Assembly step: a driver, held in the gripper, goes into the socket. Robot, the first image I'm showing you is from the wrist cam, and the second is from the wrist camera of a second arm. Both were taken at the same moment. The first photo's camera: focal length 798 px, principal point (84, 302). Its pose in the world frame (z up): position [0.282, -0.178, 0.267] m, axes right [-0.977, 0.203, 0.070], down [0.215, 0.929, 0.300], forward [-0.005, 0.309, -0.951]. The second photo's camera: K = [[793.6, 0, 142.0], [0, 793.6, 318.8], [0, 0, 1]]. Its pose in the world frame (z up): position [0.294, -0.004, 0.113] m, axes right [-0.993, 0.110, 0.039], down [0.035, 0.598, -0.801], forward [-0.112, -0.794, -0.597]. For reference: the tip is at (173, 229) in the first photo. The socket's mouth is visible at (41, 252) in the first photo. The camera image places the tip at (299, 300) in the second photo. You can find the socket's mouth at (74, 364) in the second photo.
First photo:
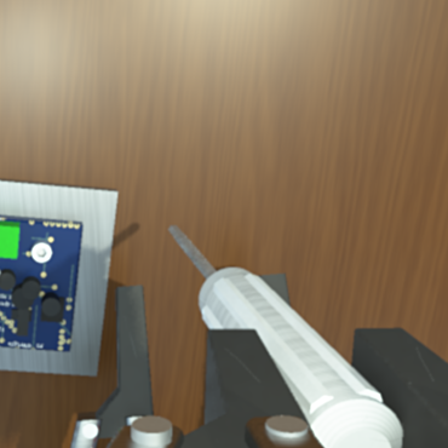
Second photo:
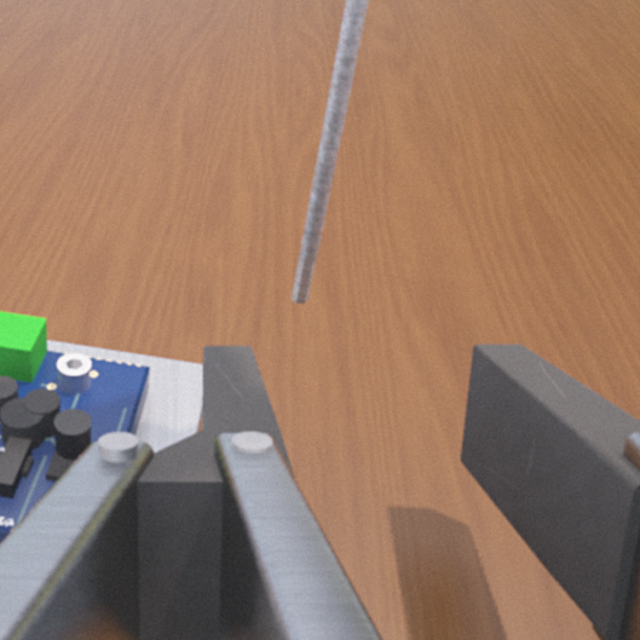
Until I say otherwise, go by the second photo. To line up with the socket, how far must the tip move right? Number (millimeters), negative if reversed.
-40.2
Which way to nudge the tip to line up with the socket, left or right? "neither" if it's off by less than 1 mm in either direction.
Left
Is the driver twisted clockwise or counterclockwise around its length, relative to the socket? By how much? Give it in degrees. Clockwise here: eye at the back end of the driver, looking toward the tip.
Can't tell exactly from this view: probably between 10.0° clockwise and 20.0° counterclockwise. I'd look again from closer, or from another side.
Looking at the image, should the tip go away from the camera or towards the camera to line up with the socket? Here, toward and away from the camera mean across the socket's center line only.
Towards
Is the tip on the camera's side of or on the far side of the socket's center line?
Far side
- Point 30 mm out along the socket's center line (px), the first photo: (43, 278)
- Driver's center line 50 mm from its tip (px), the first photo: (208, 272)
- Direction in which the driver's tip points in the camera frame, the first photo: [-0.07, -0.30, 0.95]
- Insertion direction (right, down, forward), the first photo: [-0.07, -0.30, 0.95]
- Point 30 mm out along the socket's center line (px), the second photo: (71, 222)
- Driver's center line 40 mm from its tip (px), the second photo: (340, 87)
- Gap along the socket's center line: 11.9 mm
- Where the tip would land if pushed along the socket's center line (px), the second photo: (289, 350)
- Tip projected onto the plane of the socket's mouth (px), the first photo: (166, 221)
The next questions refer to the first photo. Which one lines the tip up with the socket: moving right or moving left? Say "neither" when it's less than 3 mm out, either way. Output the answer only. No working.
Left
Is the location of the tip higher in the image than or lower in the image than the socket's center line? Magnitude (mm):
Higher, 9.7 mm
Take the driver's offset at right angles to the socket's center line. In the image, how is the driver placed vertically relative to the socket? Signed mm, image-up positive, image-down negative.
+9.7 mm
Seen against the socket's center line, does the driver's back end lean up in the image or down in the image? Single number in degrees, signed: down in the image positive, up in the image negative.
0.0
